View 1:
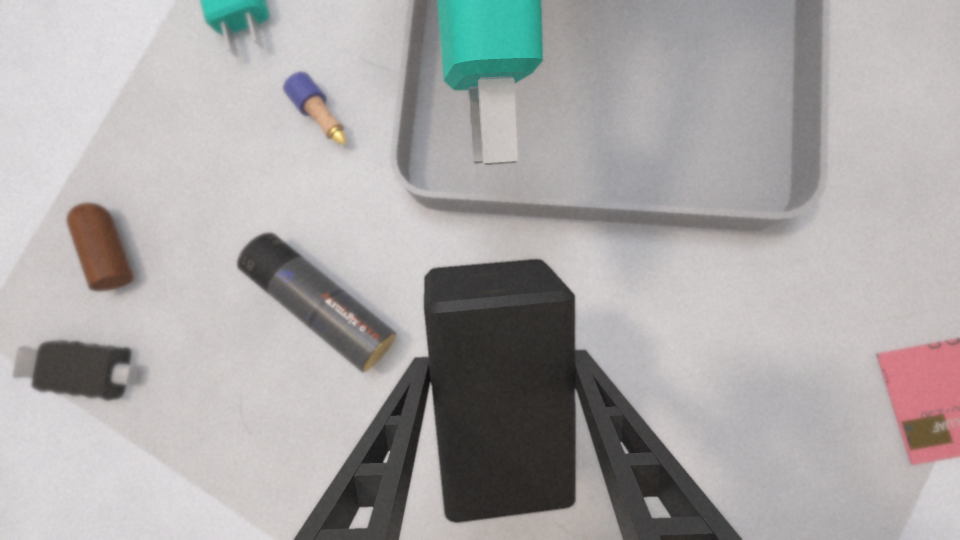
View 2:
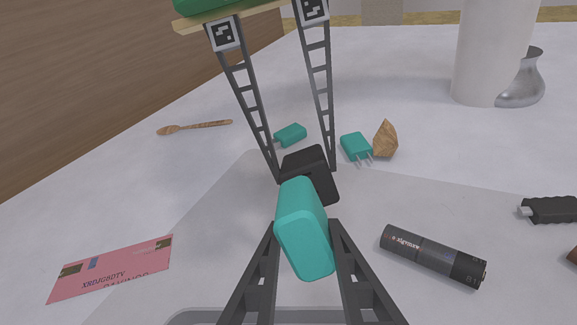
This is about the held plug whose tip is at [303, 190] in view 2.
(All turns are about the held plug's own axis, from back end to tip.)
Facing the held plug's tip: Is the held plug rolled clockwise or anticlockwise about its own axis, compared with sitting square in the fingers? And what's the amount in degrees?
clockwise, 21°
